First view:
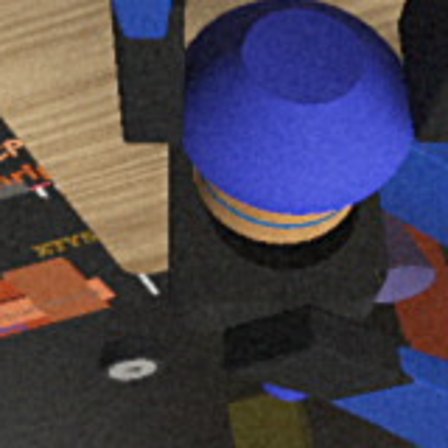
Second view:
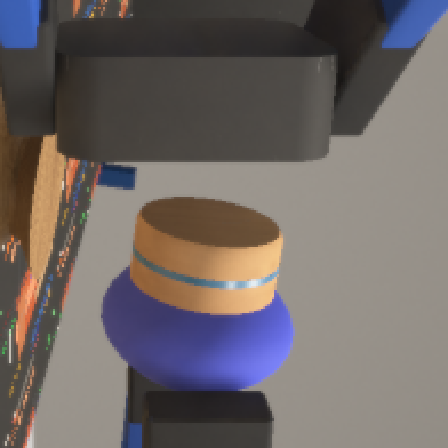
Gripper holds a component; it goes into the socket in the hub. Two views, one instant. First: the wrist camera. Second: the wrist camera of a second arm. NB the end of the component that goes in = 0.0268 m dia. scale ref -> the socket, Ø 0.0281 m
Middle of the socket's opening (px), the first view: (282, 197)
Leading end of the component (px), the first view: (274, 173)
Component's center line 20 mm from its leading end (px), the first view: (292, 100)
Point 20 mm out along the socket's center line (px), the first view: (294, 145)
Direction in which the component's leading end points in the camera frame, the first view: [-0.04, 0.58, 0.82]
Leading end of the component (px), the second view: (209, 220)
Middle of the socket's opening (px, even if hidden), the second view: (192, 128)
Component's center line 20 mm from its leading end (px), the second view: (195, 319)
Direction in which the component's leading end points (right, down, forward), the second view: [0.09, -0.96, -0.25]
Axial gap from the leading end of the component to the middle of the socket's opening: 18.4 mm
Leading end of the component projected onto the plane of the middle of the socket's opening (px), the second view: (214, 123)
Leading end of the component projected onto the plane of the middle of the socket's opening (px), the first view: (265, 219)
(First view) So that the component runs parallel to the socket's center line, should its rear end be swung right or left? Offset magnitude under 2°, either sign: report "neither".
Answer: neither
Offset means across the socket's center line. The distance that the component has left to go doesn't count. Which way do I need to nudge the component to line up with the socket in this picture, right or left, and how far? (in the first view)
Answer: Right, 2.1 mm
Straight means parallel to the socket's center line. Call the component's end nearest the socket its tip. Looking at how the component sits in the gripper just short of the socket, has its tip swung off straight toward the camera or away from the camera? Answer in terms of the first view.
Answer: Its tip has swung 6° toward the camera.
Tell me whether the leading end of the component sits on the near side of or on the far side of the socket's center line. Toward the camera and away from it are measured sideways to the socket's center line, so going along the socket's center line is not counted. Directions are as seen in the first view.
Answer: Near side
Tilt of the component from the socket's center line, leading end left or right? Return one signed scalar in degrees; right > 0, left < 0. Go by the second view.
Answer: +5
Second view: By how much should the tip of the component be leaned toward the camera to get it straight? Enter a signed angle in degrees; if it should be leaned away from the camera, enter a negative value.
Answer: 3°
